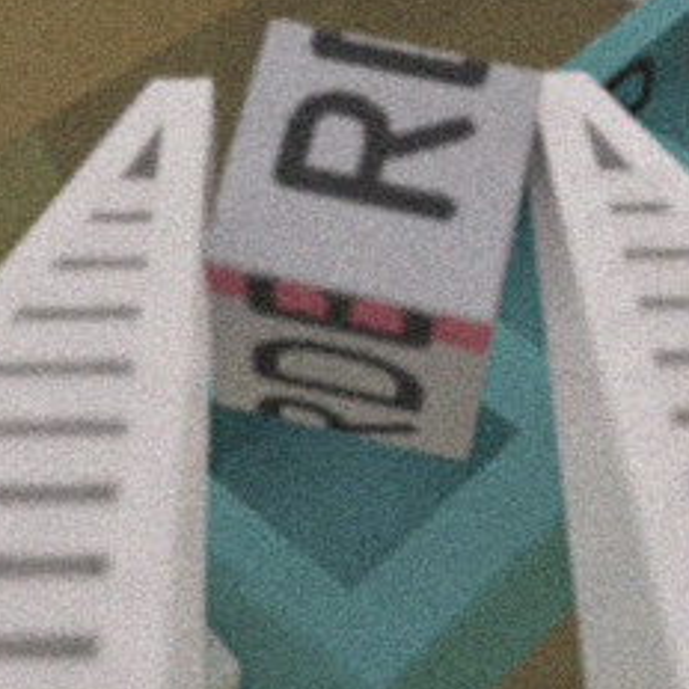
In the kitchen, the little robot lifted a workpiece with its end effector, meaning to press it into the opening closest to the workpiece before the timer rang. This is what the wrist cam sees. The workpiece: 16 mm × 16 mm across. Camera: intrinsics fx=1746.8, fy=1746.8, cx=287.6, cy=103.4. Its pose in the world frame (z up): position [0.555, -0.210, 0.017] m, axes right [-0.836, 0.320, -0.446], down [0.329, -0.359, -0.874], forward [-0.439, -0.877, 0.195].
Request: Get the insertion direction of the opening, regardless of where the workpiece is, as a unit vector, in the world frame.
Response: [-0.07, -0.86, -0.50]

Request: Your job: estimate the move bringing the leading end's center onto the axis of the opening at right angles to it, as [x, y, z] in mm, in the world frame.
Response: [0.4, -1.0, 1.6]

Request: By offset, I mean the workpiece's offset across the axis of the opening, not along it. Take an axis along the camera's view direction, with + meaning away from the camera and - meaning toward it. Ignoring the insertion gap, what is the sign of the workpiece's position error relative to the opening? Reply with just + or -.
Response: -

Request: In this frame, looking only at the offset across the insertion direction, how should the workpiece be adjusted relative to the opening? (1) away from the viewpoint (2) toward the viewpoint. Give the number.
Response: 1

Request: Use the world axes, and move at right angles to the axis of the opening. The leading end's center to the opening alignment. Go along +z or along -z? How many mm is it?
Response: +z, 1.6 mm

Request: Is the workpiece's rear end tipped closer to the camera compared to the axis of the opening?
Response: Yes

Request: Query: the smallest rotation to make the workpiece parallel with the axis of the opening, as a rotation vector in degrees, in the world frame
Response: [12, -5, 7]

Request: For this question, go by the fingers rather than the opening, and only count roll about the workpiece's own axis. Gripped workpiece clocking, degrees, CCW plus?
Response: -15°

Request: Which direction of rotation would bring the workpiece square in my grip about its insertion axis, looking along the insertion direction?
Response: Counterclockwise

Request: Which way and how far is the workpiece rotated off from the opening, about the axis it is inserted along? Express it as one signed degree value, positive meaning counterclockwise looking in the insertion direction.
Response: +30°

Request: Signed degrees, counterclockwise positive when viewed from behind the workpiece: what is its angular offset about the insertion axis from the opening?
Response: +30

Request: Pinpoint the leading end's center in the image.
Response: [368, 319]

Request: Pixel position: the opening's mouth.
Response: [343, 433]

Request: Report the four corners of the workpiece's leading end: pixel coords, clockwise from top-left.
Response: [279, 188], [512, 238], [466, 462], [216, 404]

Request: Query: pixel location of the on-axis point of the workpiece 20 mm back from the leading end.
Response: [376, 165]

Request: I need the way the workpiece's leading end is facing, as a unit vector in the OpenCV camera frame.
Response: [0.02, 0.53, 0.85]

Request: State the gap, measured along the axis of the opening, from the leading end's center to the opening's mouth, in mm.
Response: 14.4 mm

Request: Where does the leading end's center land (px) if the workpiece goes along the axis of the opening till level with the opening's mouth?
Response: [362, 449]
